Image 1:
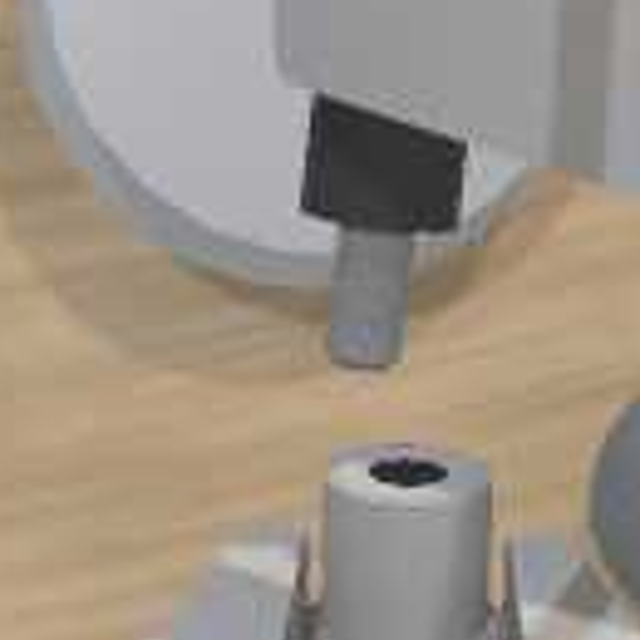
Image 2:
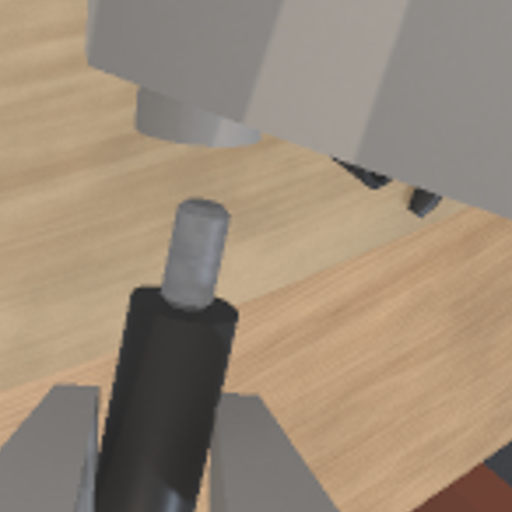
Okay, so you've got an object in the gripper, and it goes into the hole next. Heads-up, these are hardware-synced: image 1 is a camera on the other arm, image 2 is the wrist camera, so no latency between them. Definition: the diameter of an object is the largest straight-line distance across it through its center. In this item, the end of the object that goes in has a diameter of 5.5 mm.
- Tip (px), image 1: (361, 365)
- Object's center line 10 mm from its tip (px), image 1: (377, 231)
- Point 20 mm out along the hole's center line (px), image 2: (179, 323)
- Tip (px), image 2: (205, 203)
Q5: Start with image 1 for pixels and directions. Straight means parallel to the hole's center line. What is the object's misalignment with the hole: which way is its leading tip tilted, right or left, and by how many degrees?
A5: Left, 5.1 degrees
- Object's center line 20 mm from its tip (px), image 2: (168, 382)
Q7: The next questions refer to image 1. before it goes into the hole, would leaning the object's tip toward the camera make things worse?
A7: yes
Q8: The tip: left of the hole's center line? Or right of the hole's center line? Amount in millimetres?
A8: 3.5 mm left
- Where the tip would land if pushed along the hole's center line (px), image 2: (213, 127)
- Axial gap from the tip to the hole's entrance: 8.0 mm
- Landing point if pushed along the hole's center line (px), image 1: (359, 467)
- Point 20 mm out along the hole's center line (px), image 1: (415, 208)
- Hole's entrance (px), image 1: (408, 472)
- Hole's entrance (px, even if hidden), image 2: (197, 132)
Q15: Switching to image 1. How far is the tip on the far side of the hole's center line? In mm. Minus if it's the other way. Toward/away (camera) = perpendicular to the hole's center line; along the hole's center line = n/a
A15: 0.8
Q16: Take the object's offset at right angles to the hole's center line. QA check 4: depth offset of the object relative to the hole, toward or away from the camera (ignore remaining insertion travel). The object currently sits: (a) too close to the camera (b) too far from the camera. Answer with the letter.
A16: b
